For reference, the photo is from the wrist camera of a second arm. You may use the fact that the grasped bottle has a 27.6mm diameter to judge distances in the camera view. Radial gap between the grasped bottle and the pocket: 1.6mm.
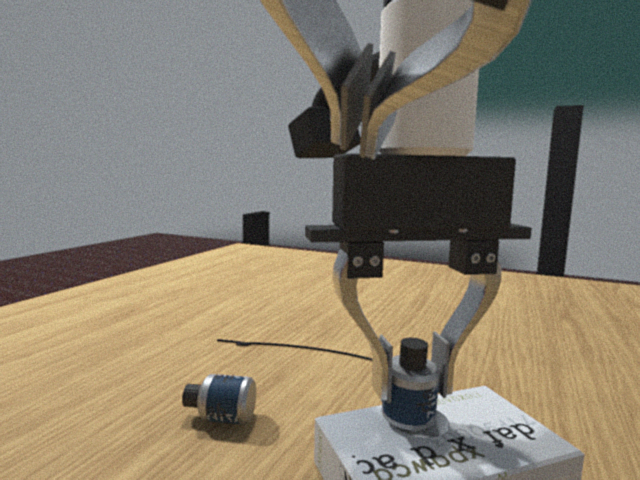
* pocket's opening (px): [419, 419]
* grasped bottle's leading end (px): [408, 417]
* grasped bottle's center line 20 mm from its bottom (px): [411, 382]
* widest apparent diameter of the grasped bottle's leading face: 47 px
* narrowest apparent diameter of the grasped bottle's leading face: 26 px
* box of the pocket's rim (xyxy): [389, 404, 449, 437]
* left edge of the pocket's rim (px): [389, 415]
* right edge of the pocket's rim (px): [449, 424]
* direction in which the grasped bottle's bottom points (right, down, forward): [-0.04, 0.98, 0.20]
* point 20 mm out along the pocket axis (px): [421, 384]
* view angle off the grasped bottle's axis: 58°
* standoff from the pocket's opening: 2.0 mm
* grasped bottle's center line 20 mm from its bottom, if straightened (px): [410, 381]
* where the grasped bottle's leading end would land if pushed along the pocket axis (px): [407, 420]
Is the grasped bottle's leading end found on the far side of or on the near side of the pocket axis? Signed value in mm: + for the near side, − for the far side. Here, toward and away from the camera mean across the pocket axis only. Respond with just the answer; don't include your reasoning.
2.6
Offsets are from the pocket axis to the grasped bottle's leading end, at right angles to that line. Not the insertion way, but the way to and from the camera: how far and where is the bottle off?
2.6 mm too close to the camera
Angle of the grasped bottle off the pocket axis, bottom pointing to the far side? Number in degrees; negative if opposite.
2
